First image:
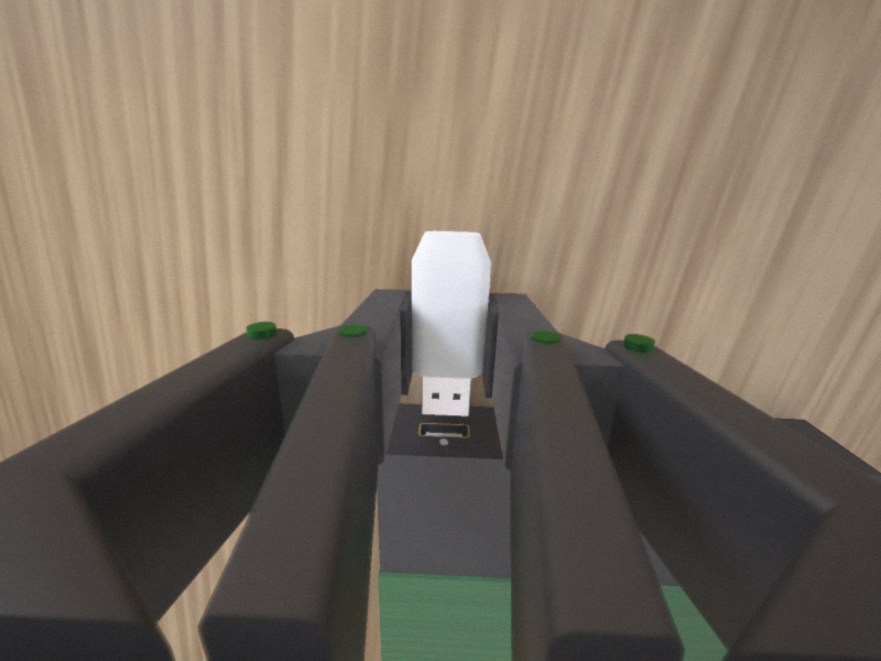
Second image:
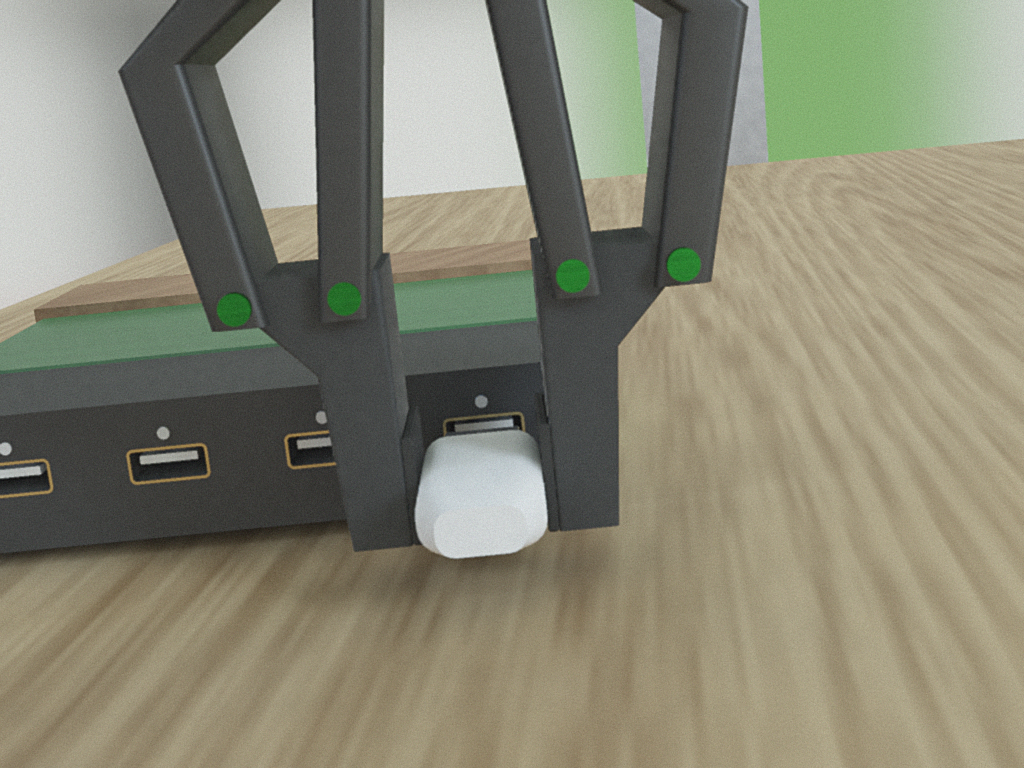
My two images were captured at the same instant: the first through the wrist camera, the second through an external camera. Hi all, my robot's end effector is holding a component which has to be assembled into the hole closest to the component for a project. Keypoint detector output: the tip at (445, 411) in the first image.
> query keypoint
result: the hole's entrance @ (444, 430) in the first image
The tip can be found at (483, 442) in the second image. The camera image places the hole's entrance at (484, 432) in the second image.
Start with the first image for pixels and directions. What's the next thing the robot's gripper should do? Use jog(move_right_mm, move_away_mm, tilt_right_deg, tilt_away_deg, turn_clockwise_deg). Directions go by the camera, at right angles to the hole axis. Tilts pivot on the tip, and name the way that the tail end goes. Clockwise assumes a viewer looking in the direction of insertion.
jog(-0.2, -0.1, 0, 0, 0)
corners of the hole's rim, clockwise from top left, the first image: (421, 423), (467, 425), (468, 437), (419, 435)
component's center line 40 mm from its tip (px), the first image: (451, 258)
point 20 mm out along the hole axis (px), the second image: (484, 464)
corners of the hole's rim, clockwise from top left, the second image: (445, 421), (520, 413), (523, 443), (448, 451)
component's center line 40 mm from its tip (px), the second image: (481, 518)
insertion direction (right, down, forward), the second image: [-0.01, -0.22, 0.98]
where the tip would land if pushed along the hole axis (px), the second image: (483, 433)
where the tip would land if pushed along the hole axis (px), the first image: (444, 430)
